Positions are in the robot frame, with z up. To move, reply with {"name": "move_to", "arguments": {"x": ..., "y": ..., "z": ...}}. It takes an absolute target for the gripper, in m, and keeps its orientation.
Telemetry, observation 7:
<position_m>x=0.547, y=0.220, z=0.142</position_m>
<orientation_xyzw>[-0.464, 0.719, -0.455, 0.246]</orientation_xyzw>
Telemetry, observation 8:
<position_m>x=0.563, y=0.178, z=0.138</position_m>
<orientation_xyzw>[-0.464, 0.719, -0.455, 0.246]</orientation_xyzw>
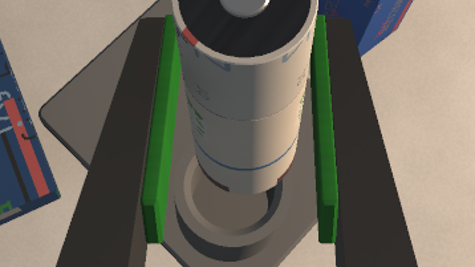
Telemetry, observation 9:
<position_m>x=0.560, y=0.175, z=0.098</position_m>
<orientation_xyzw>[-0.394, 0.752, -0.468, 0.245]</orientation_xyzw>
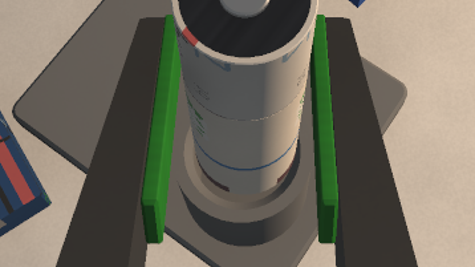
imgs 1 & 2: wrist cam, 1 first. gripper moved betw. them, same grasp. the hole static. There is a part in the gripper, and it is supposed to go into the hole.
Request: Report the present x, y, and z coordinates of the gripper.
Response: x=0.560, y=0.175, z=0.098
